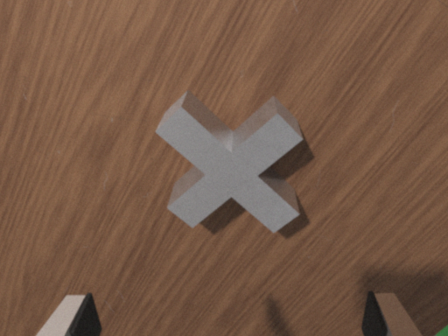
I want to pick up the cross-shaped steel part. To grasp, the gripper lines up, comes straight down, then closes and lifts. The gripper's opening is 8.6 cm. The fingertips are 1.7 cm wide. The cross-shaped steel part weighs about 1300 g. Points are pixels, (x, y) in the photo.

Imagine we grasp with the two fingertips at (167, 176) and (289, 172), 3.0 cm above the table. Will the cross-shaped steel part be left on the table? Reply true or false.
false
